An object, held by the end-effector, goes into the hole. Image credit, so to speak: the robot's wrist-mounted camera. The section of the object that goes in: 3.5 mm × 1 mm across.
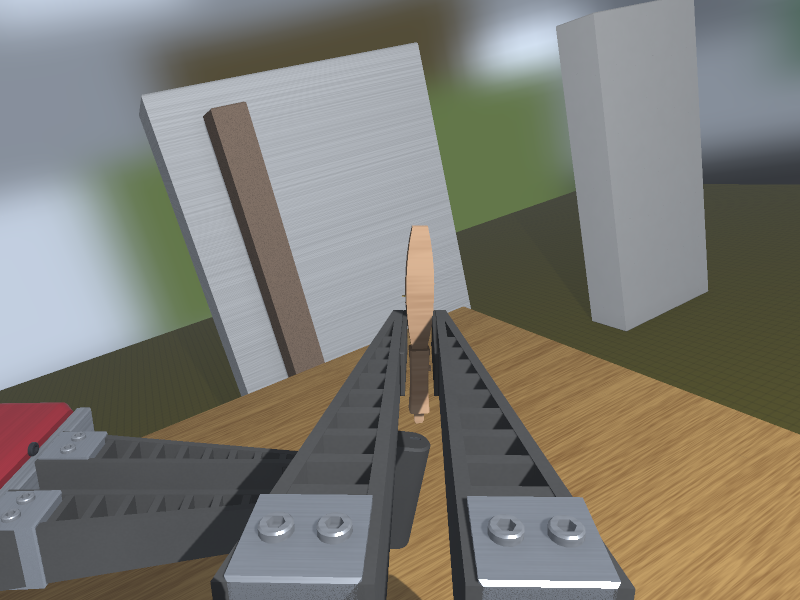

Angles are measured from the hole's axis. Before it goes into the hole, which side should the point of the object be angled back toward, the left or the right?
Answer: It should be angled back toward the left.

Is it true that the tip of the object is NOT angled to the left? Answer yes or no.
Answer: yes

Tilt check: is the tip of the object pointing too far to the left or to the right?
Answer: right
